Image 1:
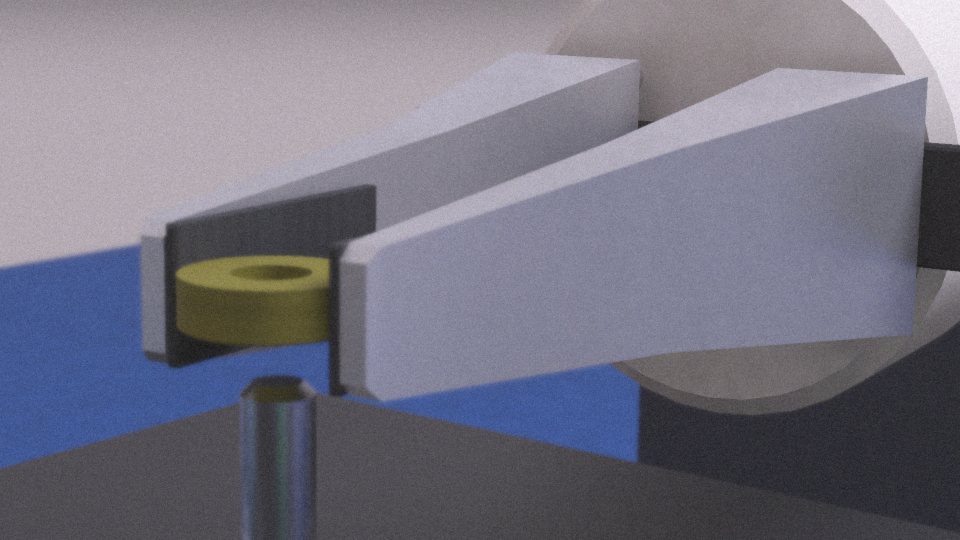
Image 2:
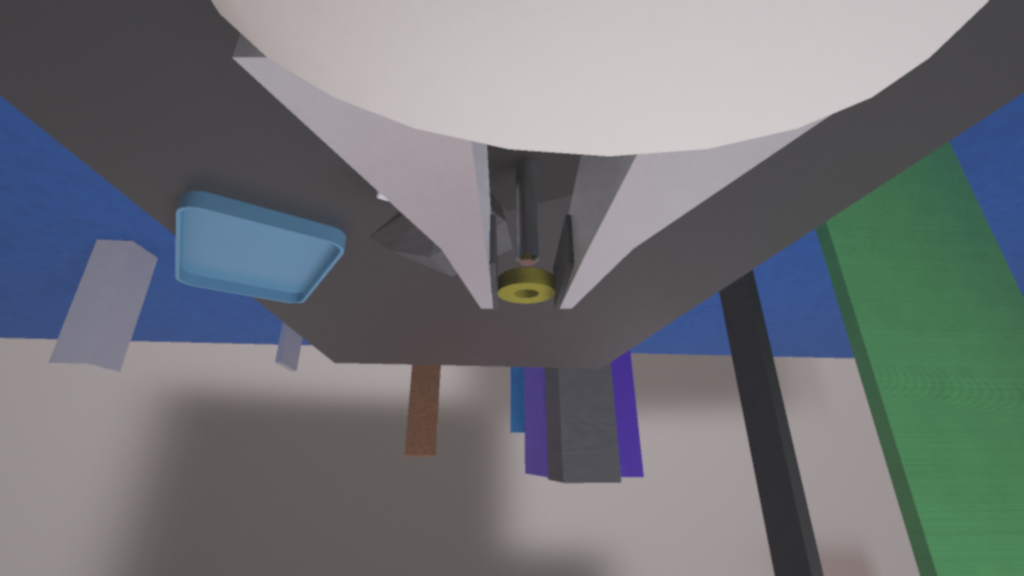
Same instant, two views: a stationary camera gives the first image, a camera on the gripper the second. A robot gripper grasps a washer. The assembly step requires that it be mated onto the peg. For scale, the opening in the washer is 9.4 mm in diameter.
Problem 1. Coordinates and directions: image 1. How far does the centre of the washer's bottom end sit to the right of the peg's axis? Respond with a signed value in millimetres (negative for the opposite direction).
-0.7

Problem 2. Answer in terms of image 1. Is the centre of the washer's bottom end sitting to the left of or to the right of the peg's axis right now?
Left

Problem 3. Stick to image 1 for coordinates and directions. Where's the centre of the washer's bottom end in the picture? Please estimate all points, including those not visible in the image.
(271, 326)

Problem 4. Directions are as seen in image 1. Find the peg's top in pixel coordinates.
(277, 380)

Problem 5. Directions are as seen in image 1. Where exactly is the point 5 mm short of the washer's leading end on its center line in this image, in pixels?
(271, 282)

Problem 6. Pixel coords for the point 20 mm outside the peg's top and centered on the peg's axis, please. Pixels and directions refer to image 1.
(277, 208)

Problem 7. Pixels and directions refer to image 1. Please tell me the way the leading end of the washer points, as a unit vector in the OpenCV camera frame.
[-0.02, 0.98, 0.18]

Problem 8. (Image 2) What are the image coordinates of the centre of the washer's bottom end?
(526, 278)

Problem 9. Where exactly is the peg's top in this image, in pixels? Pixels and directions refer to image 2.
(527, 262)

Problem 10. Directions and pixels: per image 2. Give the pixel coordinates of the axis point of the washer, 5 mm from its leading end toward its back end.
(526, 290)

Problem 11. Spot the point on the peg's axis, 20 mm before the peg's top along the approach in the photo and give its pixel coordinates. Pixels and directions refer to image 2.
(528, 312)

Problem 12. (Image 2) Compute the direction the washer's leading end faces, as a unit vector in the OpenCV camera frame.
[0.00, -0.93, 0.38]

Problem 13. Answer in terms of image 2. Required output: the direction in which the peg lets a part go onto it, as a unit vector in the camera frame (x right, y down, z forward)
[0.00, -0.93, 0.38]

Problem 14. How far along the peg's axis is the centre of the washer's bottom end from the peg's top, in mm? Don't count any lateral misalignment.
6.4 mm

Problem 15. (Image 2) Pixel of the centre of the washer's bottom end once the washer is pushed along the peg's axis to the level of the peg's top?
(525, 262)

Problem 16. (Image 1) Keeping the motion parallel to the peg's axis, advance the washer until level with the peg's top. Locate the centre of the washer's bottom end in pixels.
(271, 380)
